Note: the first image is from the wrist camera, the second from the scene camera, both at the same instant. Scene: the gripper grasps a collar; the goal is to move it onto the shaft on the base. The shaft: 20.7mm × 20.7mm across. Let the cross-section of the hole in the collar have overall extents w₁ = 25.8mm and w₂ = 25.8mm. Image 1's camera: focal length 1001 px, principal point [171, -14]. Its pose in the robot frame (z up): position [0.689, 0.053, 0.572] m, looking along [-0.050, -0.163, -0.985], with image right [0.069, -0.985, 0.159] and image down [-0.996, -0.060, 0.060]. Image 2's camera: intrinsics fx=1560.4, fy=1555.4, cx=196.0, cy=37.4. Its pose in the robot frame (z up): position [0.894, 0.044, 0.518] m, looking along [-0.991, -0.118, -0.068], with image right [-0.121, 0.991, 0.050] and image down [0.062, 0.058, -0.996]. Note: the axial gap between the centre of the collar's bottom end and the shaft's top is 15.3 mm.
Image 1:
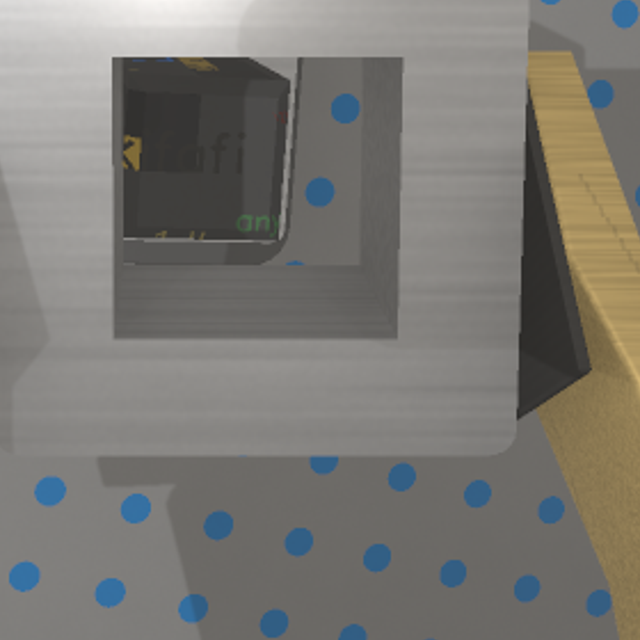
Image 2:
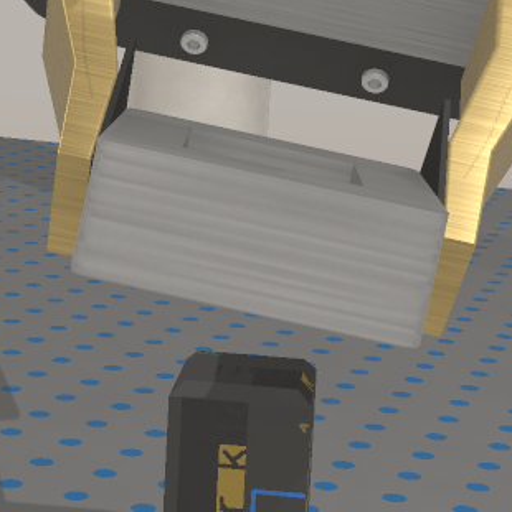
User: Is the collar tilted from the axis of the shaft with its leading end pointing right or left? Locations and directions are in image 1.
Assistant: right
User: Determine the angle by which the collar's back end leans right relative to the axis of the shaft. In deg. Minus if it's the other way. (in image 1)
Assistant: -9.1
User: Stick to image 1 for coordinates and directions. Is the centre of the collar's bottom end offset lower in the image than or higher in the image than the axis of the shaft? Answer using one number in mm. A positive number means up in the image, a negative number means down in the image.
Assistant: 5.0
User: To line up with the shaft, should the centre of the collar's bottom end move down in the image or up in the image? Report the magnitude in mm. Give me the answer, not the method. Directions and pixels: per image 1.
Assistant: down, 5.0 mm
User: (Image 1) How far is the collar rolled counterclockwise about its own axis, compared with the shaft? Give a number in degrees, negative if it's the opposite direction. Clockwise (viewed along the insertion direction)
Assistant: 4.1
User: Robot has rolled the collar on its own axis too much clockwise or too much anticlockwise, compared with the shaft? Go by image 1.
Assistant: anticlockwise
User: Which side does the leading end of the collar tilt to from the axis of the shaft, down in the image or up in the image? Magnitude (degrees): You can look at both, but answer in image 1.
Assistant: up, 1.3°
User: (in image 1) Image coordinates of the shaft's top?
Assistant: [208, 162]
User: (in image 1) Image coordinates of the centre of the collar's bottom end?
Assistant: [242, 149]
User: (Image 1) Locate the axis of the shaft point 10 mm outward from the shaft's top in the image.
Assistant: [225, 182]
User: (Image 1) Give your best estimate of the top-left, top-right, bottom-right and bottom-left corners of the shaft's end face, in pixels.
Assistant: [145, 92], [278, 98], [268, 230], [136, 227]
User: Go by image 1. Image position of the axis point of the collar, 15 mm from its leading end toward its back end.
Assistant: [253, 188]
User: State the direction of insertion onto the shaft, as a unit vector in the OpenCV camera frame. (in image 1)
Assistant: [-0.16, -0.06, 0.99]
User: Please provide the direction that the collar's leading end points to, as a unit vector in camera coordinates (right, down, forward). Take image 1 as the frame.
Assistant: [0.00, -0.08, 1.00]
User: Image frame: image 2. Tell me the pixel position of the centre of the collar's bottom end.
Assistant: [246, 277]
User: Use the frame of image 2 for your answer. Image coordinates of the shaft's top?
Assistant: [246, 369]
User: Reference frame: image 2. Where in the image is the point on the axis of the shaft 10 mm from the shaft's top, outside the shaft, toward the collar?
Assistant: [249, 304]
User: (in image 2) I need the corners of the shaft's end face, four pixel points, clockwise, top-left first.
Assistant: [198, 350], [304, 358], [297, 389], [184, 379]
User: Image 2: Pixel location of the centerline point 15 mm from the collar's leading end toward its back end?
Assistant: [267, 179]
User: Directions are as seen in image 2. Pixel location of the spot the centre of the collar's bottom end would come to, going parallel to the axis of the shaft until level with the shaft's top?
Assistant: [240, 378]
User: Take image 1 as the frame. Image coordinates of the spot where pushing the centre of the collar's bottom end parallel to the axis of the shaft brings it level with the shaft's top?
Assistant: [213, 121]
